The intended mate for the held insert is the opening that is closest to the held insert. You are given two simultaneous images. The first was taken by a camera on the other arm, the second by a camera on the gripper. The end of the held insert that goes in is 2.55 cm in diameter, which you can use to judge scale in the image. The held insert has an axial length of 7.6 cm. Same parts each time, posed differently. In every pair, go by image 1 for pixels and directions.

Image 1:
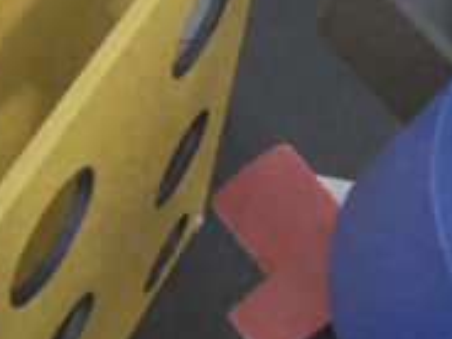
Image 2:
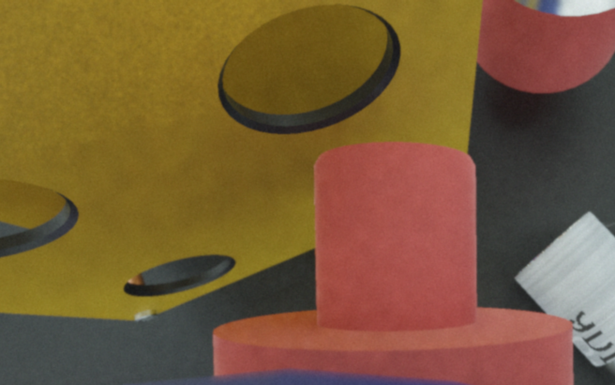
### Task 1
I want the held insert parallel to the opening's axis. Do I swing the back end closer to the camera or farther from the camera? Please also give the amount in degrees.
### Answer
3° farther

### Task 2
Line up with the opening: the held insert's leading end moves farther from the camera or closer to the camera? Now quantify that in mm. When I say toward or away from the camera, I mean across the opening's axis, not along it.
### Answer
6 mm closer

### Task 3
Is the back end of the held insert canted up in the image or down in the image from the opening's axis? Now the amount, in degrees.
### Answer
24° down

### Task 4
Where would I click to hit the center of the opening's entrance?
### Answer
[182, 158]

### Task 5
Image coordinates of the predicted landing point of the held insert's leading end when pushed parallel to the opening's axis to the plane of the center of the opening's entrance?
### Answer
[193, 146]

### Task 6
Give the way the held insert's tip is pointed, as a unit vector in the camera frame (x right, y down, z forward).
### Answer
[-0.57, -0.76, 0.30]

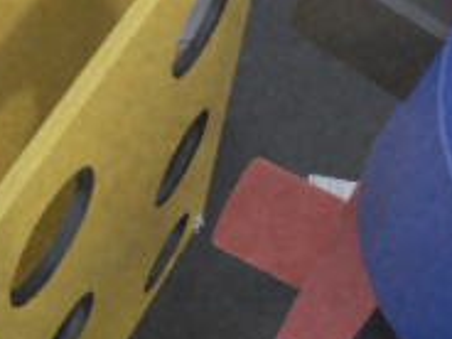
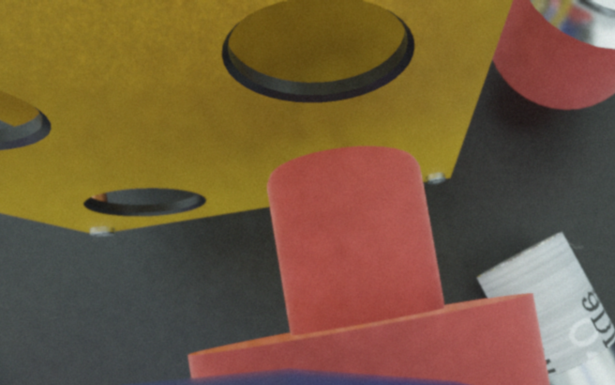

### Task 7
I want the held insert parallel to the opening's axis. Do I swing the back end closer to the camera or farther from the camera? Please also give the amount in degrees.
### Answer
0°

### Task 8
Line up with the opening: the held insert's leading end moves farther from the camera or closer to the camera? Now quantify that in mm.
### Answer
6 mm closer

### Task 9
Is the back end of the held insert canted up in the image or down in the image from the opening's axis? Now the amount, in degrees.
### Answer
0°

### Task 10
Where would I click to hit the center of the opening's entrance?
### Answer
[182, 158]

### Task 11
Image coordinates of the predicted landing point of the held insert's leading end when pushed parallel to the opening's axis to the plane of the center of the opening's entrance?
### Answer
[179, 172]

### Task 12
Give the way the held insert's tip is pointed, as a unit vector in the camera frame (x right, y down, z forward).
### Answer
[-0.84, -0.44, 0.30]

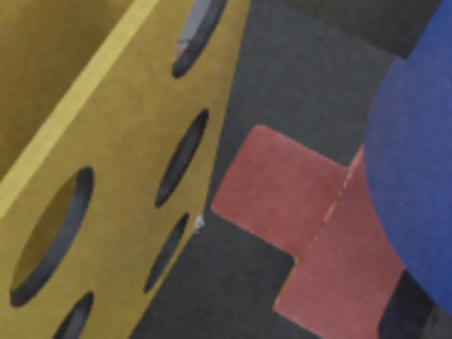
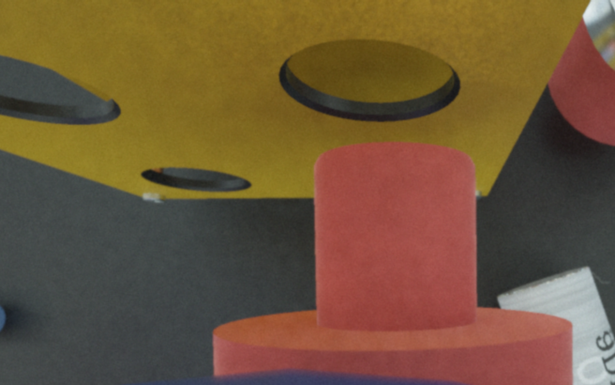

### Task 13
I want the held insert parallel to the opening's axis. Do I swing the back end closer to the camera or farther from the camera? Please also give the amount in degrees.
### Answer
3° closer

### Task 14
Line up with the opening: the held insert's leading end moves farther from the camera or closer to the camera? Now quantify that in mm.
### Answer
1 mm closer

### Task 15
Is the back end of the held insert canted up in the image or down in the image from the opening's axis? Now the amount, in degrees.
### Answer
1° down

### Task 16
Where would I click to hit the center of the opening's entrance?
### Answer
[182, 158]

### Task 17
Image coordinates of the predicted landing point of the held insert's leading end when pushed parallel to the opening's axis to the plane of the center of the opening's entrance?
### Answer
[190, 145]

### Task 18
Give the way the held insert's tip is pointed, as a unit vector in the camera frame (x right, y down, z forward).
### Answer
[-0.85, -0.47, 0.25]

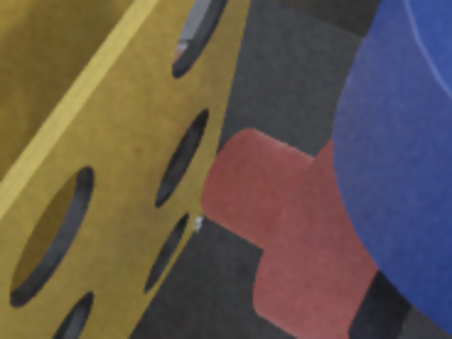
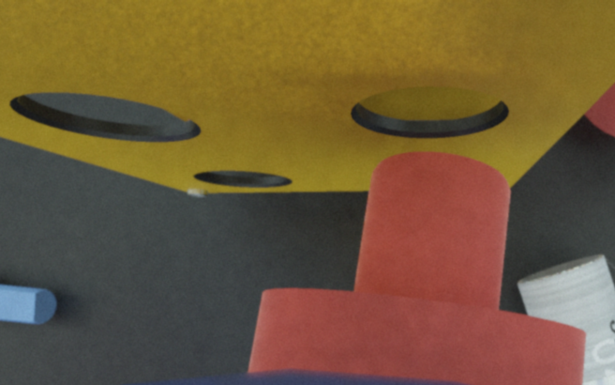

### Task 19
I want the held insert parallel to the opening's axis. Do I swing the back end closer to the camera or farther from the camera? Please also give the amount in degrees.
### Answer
13° farther

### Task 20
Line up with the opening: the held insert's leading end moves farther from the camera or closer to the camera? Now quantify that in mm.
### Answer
0 mm

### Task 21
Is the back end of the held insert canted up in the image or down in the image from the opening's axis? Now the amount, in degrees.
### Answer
1° down

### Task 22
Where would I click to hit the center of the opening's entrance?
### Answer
[182, 158]

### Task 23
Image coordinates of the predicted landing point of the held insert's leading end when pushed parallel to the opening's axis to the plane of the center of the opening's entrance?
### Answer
[186, 151]

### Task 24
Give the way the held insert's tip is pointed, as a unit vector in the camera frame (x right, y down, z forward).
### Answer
[-0.74, -0.43, 0.52]

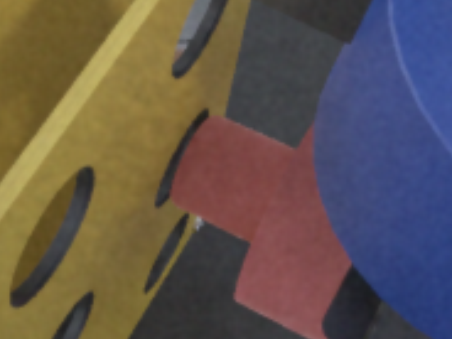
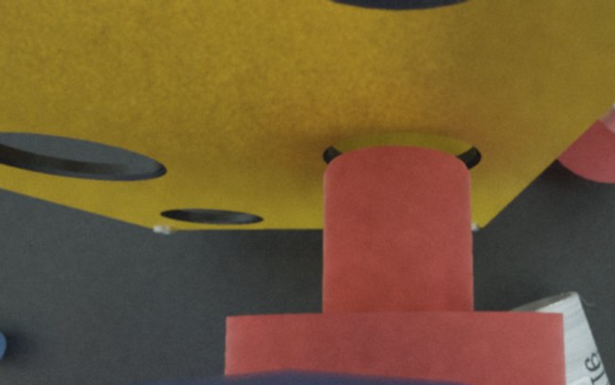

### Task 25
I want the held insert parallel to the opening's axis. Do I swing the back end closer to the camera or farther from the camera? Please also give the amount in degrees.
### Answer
3° farther

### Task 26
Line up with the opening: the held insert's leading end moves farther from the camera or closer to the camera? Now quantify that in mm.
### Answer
4 mm farther

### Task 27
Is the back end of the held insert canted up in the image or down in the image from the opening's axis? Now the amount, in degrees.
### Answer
2° up

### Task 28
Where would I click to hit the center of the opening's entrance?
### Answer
[182, 158]

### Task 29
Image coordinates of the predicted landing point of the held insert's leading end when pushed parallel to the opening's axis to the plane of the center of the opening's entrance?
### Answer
[182, 153]

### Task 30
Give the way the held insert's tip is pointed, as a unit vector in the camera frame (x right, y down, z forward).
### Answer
[-0.84, -0.42, 0.36]

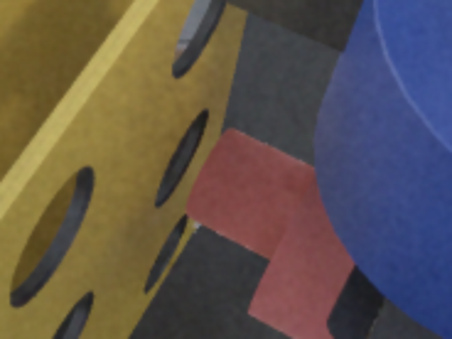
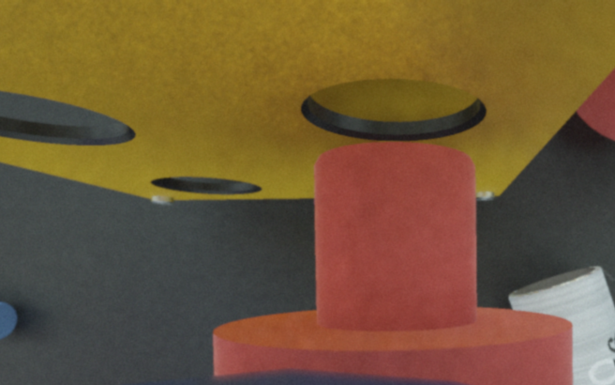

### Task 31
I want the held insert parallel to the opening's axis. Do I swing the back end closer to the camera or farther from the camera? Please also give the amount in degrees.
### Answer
0°

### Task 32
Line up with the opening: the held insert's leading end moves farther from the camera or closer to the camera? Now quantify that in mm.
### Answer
0 mm

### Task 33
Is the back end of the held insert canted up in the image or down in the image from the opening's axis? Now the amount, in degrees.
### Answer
0°

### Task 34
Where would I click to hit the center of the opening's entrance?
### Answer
[182, 158]

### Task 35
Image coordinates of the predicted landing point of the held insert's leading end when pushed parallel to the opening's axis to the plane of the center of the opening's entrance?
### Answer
[182, 158]

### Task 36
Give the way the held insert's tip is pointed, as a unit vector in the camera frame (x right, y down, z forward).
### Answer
[-0.84, -0.44, 0.30]
